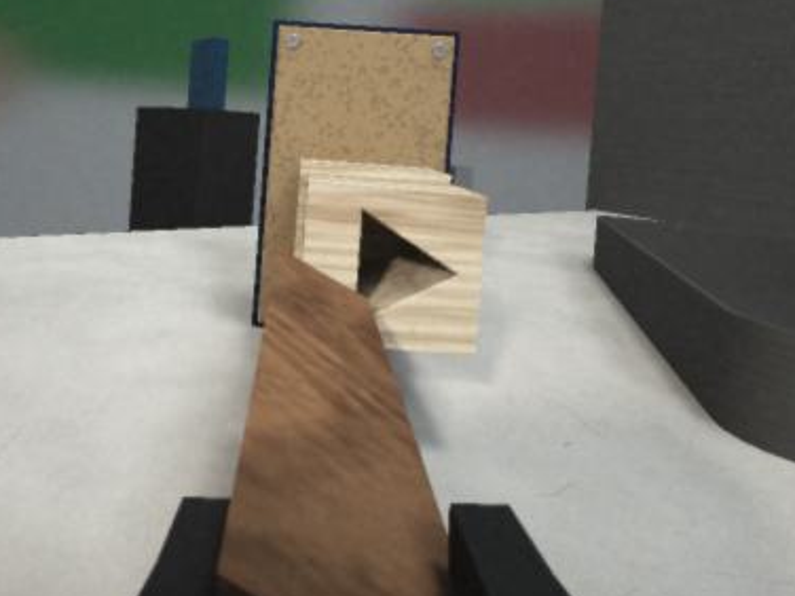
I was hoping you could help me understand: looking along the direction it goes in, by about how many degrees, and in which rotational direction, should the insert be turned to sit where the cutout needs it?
4.3° clockwise
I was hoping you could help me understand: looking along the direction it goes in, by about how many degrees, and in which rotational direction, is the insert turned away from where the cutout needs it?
4.3° counterclockwise
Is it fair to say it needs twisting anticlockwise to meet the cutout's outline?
No
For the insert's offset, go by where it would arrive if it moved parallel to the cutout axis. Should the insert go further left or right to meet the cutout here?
right
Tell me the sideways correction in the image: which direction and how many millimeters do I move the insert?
Right, 20 mm
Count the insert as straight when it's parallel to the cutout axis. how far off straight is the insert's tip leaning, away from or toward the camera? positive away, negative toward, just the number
-1.7°
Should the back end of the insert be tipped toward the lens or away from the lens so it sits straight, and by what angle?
Toward the lens, 1.7°
